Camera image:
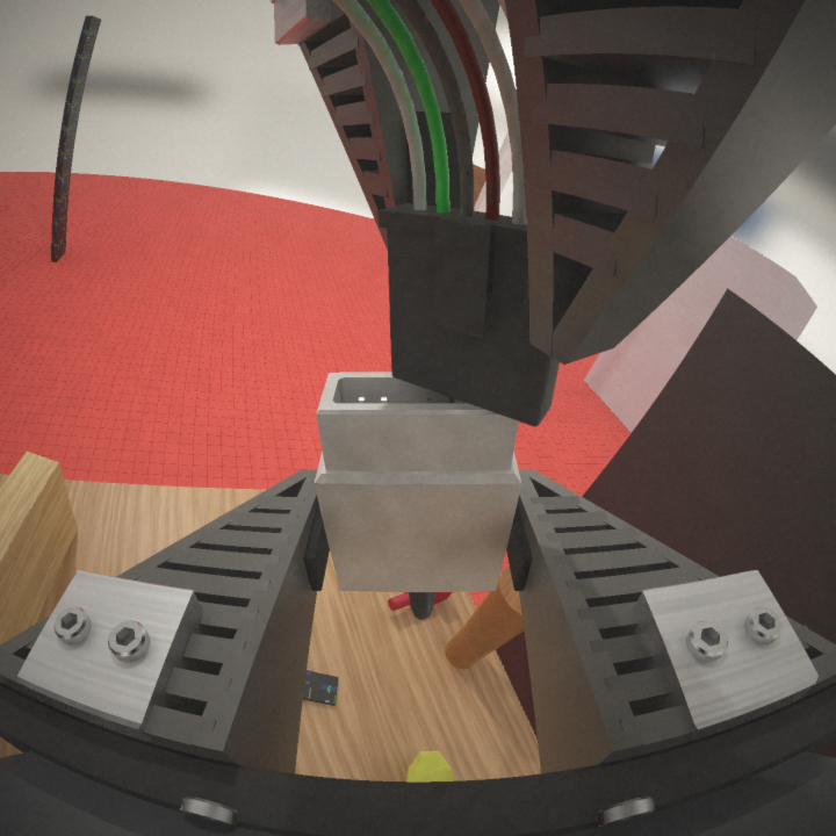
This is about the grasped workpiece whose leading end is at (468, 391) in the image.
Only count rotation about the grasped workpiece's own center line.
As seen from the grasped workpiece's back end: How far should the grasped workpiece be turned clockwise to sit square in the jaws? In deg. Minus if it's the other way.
+28
